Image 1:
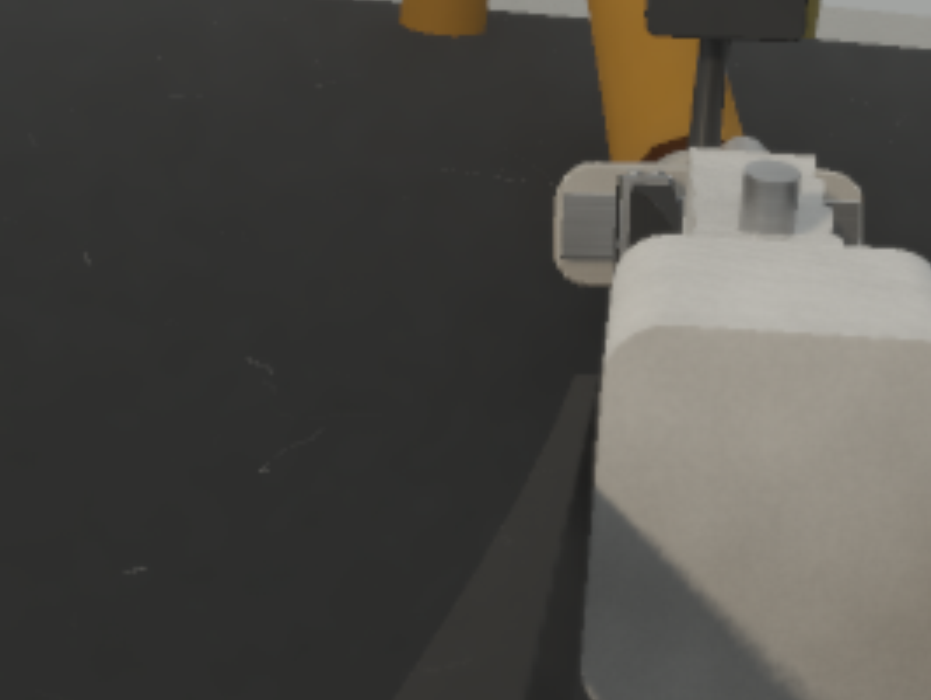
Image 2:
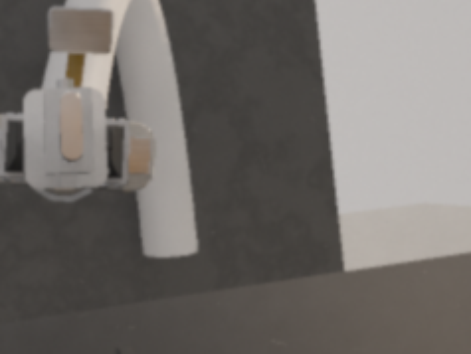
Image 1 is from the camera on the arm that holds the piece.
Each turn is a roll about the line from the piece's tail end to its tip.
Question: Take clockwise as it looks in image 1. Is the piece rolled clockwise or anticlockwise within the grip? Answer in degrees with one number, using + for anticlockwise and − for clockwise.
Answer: -5
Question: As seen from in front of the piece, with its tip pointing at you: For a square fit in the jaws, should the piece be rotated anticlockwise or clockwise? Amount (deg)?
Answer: 5 degrees clockwise
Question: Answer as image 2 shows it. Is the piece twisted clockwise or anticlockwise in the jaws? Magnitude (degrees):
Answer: 5 degrees anticlockwise
